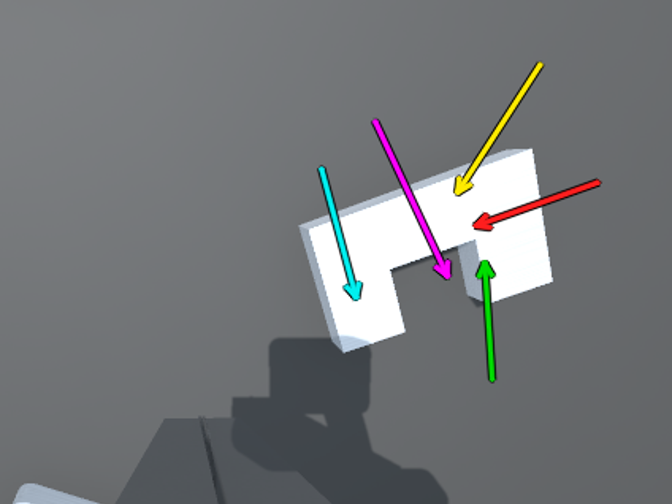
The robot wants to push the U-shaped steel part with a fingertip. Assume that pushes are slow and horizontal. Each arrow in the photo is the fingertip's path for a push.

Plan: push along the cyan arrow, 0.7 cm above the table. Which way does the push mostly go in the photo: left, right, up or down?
down

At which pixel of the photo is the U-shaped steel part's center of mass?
(421, 245)

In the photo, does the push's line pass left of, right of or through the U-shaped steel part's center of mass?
Left of it

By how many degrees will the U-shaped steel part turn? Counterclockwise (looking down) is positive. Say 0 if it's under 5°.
40
